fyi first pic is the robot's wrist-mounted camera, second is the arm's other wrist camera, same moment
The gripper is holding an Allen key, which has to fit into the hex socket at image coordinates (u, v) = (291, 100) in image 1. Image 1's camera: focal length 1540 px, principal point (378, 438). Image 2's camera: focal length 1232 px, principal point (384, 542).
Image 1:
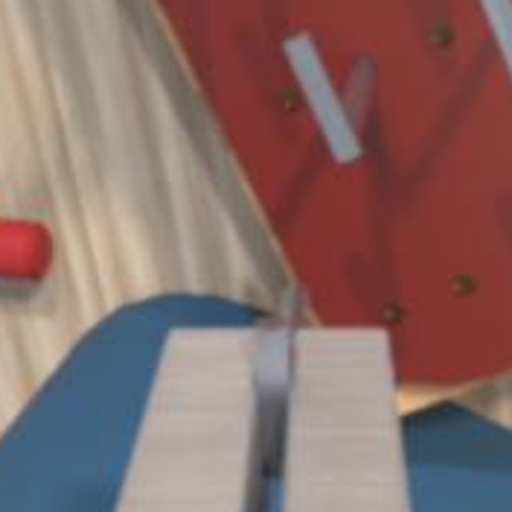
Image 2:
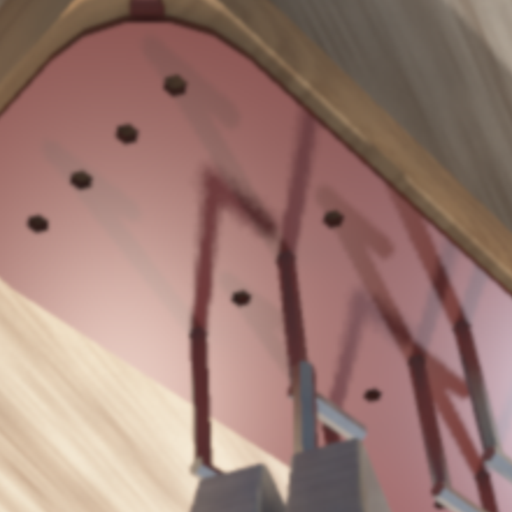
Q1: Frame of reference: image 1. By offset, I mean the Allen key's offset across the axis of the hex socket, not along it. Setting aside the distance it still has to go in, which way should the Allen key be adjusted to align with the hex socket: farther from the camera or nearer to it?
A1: Nearer
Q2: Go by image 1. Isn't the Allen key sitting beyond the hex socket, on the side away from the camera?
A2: Yes
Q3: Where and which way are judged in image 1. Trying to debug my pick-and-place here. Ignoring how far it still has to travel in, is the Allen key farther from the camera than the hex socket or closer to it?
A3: Farther
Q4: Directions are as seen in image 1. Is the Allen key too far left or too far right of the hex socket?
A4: right
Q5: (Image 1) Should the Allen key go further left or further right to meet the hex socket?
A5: left
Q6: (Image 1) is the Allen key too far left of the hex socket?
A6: no
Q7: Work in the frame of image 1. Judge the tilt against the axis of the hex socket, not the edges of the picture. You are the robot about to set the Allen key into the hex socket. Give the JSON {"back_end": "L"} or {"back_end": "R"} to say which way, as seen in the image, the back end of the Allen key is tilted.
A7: {"back_end": "R"}
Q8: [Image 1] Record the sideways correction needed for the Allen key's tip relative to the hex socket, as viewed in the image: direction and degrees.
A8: Right, 3°
